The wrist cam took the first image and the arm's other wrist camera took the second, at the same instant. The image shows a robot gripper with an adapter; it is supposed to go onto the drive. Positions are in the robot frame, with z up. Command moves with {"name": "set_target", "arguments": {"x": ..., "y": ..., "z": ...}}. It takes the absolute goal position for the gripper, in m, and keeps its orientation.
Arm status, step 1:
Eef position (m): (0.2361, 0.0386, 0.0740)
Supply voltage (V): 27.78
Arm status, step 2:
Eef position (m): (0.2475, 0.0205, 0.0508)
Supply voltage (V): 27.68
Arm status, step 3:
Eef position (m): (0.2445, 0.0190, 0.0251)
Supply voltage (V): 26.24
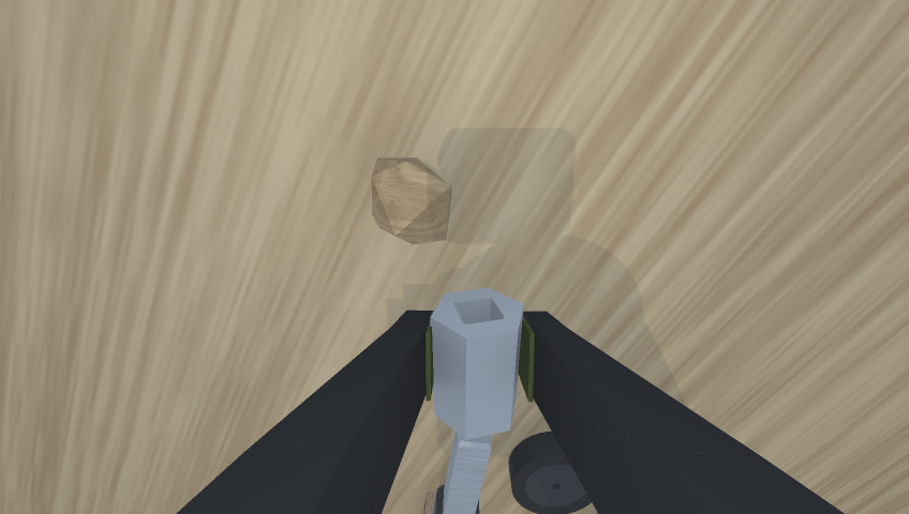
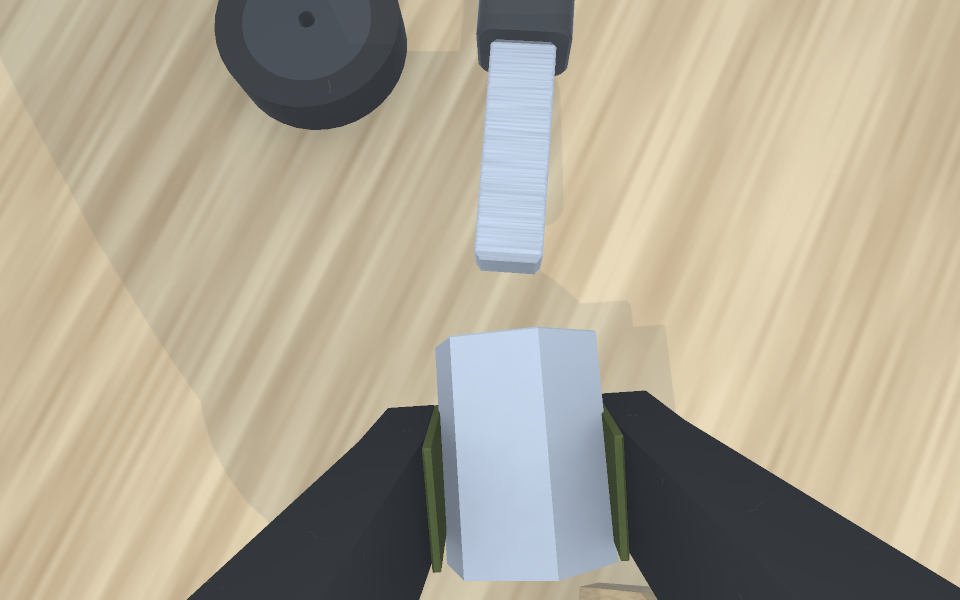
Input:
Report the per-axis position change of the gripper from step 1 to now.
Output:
(0.0084, -0.0196, -0.0489)
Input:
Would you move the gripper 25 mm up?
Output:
{"name": "set_target", "arguments": {"x": 0.2445, "y": 0.0190, "z": 0.0501}}
